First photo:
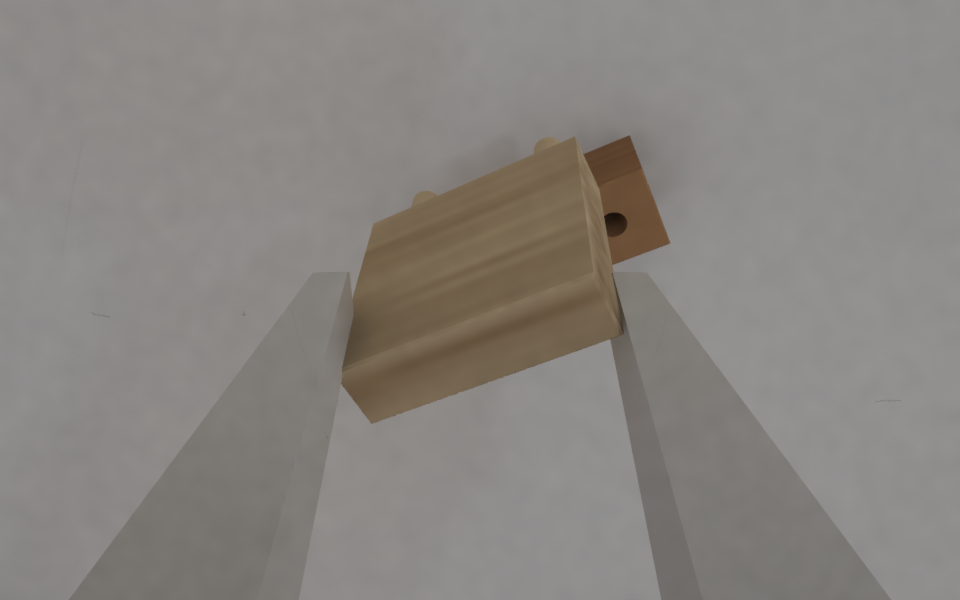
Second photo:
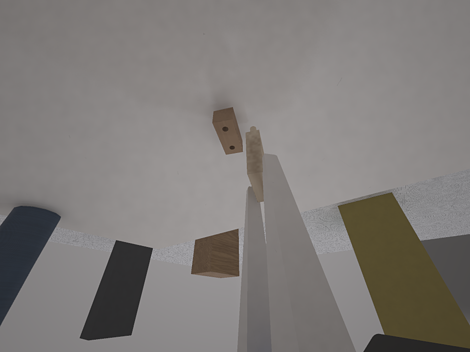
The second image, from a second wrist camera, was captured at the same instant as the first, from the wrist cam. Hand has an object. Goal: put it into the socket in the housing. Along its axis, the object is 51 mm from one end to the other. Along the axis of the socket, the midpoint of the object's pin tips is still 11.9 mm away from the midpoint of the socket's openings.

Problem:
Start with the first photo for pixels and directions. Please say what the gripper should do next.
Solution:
Swing the object's tail end 2.2 degrees to the right, pivoting on its tip. Shift the object 12.3 mm to the right and 22.9 mm further from the camera. Then push it straight in.
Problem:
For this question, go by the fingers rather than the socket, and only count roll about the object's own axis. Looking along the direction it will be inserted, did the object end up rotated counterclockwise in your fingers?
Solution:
Yes
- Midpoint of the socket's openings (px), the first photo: (557, 246)
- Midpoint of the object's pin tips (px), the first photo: (486, 176)
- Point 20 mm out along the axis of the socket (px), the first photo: (565, 300)
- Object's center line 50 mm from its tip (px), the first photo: (474, 348)
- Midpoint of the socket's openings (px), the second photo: (228, 138)
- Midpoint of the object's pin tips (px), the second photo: (255, 139)
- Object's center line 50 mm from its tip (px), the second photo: (260, 187)
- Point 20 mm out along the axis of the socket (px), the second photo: (228, 154)
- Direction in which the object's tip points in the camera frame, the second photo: [0.01, -0.79, 0.61]
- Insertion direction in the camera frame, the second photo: [0.00, -0.82, 0.58]
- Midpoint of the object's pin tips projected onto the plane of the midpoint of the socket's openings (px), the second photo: (254, 130)
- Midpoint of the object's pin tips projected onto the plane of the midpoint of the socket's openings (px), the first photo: (486, 149)
